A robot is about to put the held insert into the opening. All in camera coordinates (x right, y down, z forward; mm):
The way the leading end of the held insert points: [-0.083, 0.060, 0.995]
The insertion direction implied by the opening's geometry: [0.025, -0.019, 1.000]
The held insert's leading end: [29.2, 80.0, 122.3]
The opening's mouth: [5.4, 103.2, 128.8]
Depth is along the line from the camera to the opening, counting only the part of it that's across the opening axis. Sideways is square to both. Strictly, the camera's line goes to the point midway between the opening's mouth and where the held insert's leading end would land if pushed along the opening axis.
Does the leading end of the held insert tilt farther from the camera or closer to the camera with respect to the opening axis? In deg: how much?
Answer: farther, 4 degrees

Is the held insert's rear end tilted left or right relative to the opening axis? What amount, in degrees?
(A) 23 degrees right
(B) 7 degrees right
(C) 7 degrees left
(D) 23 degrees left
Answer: B

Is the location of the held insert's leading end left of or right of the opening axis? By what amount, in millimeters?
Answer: right, 27 mm

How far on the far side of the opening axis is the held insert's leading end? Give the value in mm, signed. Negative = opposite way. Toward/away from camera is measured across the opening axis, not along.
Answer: -20
